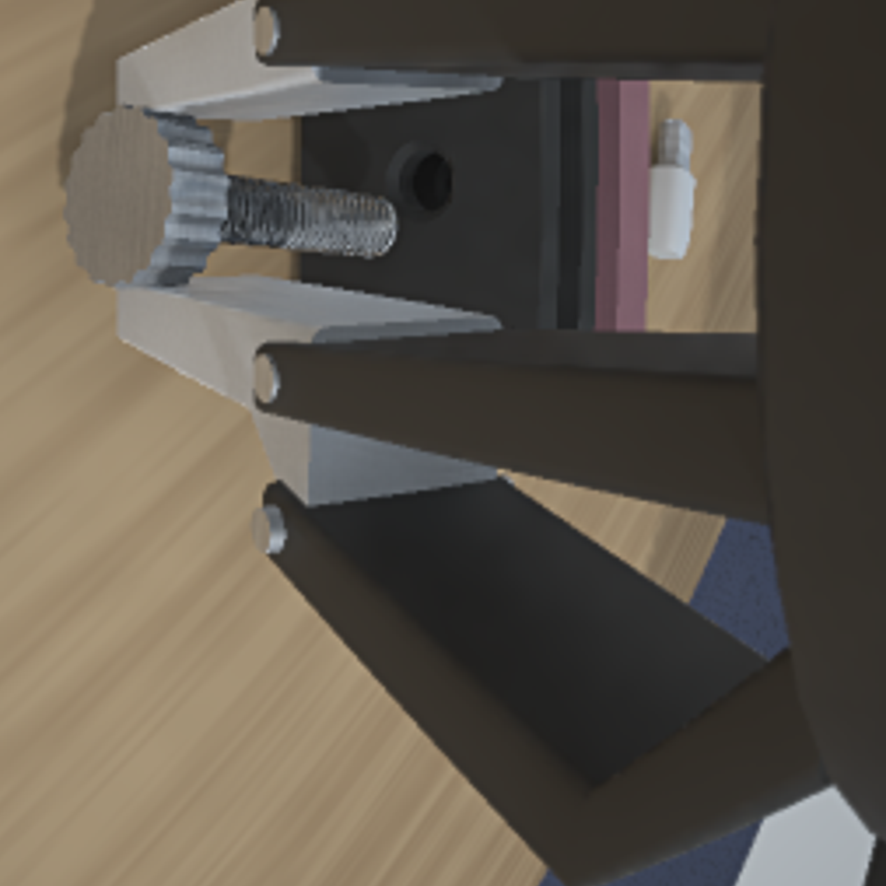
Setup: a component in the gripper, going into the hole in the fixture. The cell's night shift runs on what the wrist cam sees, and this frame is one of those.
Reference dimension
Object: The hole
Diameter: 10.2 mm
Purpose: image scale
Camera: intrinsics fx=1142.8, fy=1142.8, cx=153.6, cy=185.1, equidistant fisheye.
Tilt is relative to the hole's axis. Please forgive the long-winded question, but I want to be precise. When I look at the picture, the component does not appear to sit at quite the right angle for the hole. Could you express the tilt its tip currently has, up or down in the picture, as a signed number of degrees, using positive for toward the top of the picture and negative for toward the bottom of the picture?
-4.3°
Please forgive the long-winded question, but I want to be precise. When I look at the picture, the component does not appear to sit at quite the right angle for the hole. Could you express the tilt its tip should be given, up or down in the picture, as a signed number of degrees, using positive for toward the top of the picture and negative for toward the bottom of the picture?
+4.3°
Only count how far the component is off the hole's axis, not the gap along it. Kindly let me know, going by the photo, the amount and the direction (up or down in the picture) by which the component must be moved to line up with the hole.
Up, 7.5 mm
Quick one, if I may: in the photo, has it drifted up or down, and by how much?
Down, 7.5 mm
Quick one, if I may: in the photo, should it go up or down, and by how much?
Up, 7.5 mm
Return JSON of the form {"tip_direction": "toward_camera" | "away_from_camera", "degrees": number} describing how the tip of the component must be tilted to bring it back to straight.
{"tip_direction": "away_from_camera", "degrees": 7.8}
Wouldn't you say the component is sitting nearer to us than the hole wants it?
No
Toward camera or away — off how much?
4.5 mm away from the camera.
